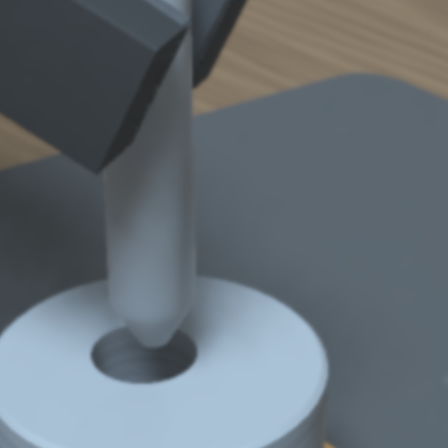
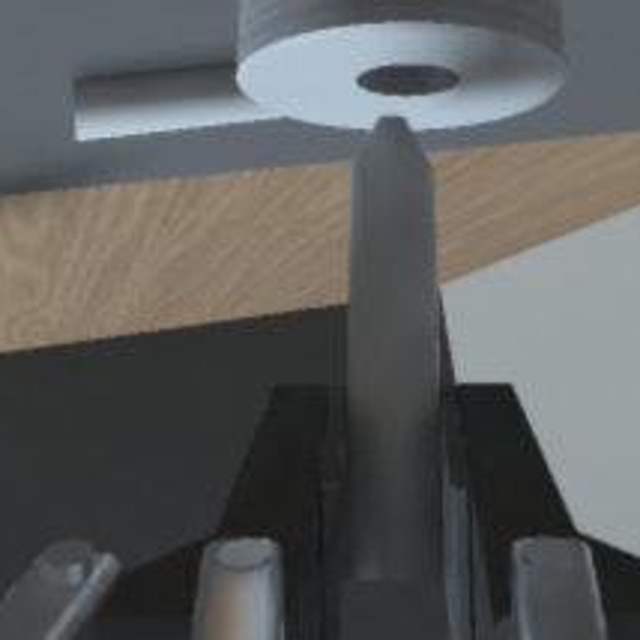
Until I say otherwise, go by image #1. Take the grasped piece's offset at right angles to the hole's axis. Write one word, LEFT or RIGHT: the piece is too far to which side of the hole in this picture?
RIGHT
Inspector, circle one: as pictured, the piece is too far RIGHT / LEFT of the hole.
Right
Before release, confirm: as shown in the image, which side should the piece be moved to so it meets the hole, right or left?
Left
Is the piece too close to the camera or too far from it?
Too close
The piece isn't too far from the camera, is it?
No, it isn't.
